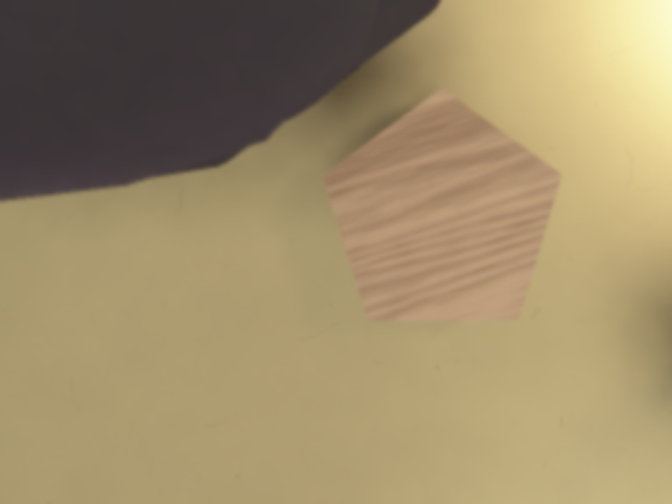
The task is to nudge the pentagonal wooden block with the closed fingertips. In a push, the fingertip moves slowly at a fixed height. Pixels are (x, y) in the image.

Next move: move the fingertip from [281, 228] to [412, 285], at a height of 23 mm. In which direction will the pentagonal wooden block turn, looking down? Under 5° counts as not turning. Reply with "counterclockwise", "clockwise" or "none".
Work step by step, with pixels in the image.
In the image, it goes mostly right.
The center of mass is at [441, 209].
The push's line passes below the center of mass.
Pushing right, below the center of mass, turns it counterclockwise.
Answer: counterclockwise
